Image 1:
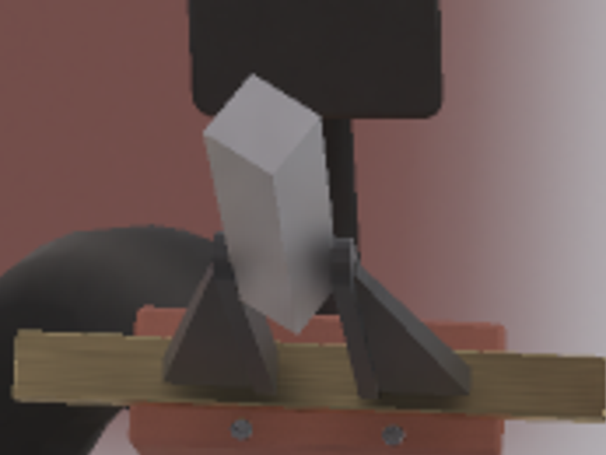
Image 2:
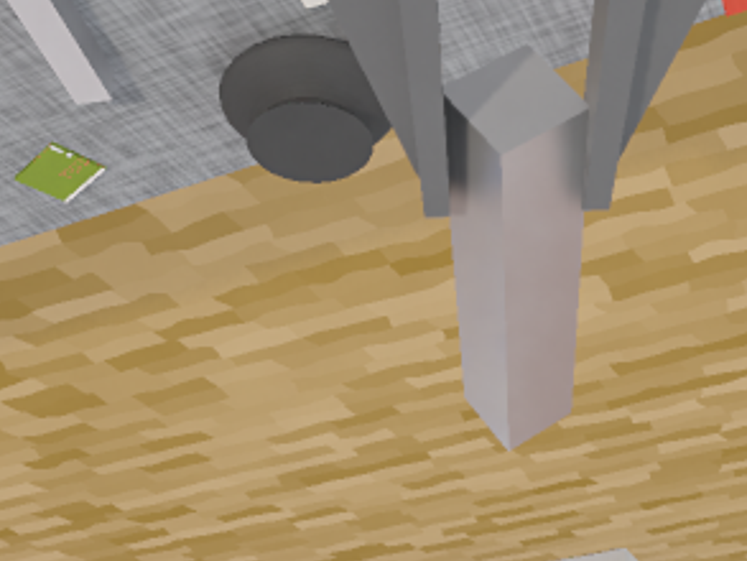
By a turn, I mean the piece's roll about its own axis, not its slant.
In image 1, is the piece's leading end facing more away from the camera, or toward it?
toward

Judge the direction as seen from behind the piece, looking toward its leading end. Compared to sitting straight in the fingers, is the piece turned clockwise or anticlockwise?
anticlockwise
